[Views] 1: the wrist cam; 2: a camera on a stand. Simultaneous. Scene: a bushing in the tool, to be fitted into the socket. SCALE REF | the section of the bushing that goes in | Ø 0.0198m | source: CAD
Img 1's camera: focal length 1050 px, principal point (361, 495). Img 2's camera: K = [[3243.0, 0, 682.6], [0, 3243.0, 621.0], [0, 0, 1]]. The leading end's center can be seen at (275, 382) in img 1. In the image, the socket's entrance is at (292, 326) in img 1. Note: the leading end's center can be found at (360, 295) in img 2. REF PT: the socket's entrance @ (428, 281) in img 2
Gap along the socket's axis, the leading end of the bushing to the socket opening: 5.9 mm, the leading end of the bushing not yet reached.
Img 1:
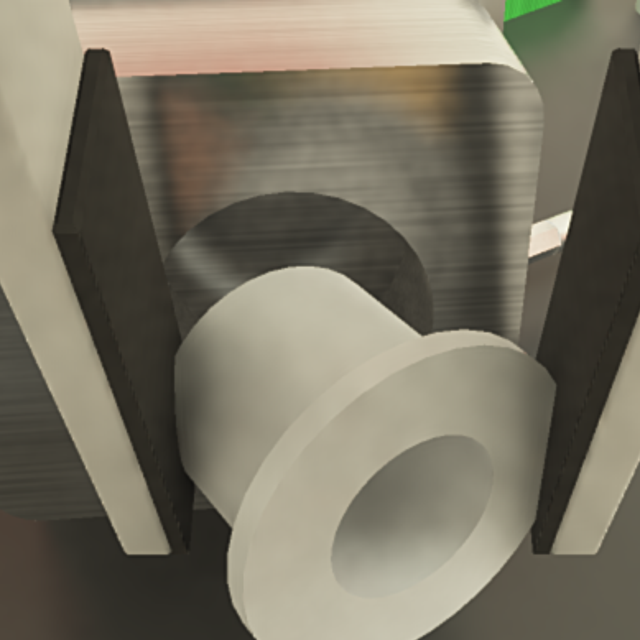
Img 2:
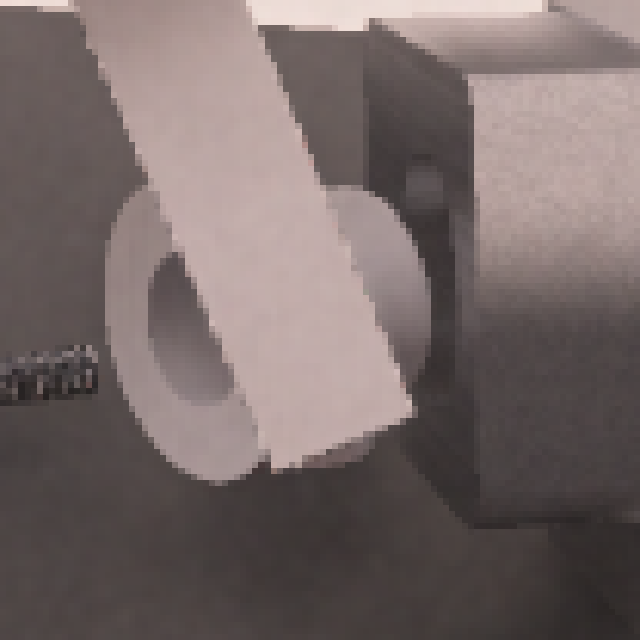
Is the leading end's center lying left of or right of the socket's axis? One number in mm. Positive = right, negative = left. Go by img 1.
-1.8
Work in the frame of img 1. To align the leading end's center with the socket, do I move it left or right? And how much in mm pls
1.8 mm right
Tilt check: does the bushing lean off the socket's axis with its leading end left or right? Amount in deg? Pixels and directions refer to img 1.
28° left
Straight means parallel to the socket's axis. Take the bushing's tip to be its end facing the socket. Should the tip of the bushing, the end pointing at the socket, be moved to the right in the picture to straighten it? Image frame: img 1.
Yes
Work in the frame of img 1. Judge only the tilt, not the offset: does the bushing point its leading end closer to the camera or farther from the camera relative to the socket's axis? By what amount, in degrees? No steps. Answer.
3° closer
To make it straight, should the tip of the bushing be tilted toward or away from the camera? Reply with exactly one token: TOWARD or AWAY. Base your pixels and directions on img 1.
AWAY
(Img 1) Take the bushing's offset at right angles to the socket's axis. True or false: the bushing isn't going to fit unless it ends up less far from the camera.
True
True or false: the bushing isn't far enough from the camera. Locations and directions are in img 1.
False
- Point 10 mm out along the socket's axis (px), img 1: (301, 397)
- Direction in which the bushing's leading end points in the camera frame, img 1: [-0.56, -0.57, 0.61]
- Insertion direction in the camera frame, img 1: [-0.11, -0.65, 0.75]
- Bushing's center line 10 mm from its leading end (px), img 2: (271, 314)
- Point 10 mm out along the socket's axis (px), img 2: (318, 286)
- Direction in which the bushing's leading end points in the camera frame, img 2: [0.72, -0.23, 0.66]
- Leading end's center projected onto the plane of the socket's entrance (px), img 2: (424, 292)
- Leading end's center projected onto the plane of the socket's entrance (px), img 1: (272, 341)
